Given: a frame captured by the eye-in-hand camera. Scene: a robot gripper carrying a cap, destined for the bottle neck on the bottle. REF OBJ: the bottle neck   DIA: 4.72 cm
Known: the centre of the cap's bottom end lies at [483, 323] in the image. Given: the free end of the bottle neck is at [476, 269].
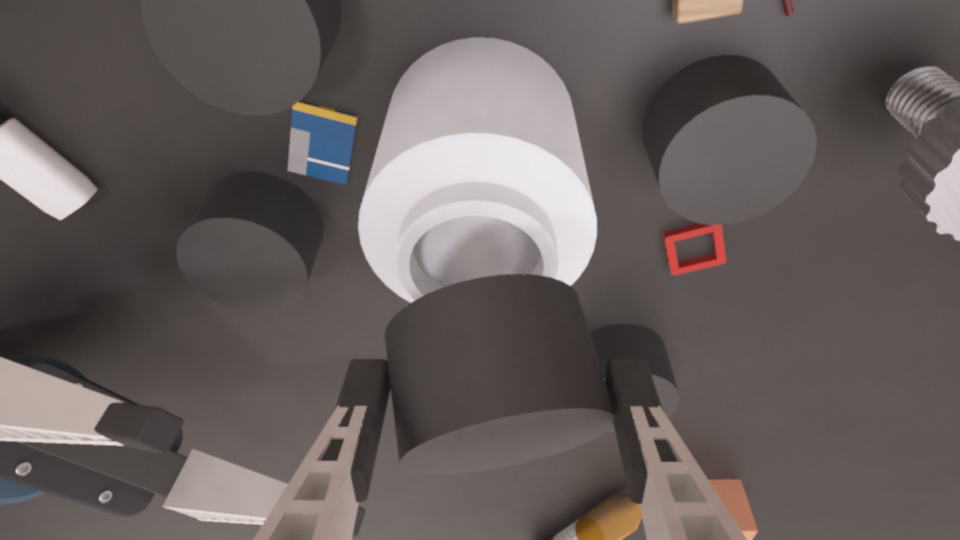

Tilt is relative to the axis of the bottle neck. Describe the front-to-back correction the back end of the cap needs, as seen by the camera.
Leaning toward the camera
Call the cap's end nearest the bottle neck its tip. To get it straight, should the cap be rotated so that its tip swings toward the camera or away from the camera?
Away from the camera
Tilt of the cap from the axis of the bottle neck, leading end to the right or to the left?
left
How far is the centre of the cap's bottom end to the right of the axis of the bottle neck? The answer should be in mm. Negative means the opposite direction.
2.3
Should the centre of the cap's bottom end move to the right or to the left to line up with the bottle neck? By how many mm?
2.3 mm left
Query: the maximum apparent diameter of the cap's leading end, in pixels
198
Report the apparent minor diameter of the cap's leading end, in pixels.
80
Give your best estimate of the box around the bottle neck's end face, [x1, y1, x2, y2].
[397, 205, 554, 322]
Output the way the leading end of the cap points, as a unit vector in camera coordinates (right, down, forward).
[-0.19, -0.86, 0.48]
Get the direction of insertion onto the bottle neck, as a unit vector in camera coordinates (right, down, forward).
[0.02, -0.67, 0.74]
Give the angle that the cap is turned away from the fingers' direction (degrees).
31
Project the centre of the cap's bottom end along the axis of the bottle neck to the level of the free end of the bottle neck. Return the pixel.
[484, 269]
